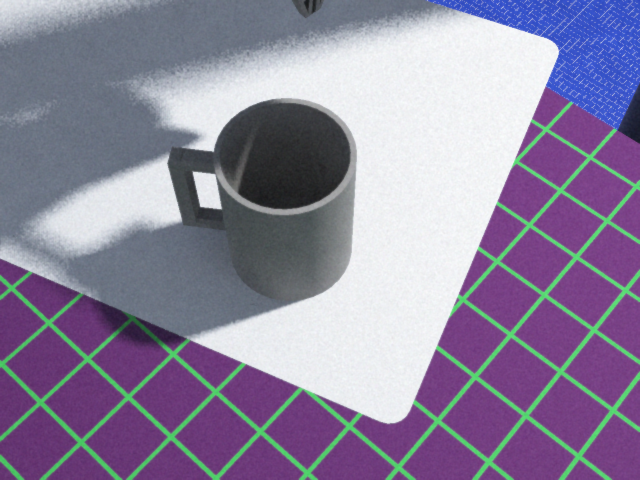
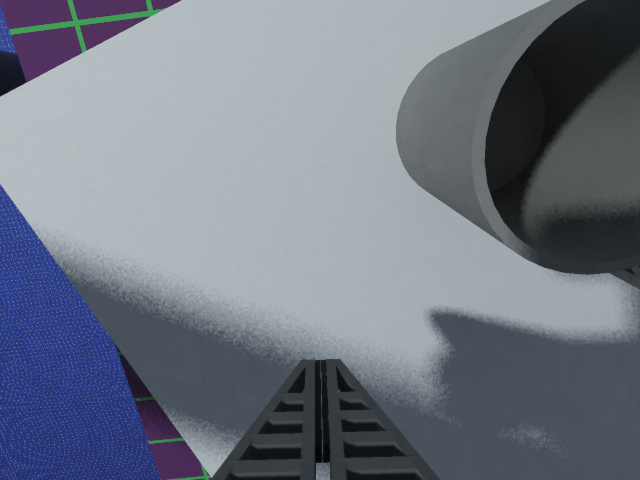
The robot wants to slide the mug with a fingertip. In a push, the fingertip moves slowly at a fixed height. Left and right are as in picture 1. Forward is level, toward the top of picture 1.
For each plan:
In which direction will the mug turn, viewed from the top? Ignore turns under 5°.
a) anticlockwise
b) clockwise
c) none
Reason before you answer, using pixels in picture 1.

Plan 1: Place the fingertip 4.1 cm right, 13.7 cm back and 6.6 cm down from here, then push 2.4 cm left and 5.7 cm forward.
Center of mass: (278, 208)
Path: (379, 262) to (337, 182)
Looking along the push, its line passes 4.2 cm right of the center of mass.
Pushing on the right turns it counterclockwise.
Answer: a
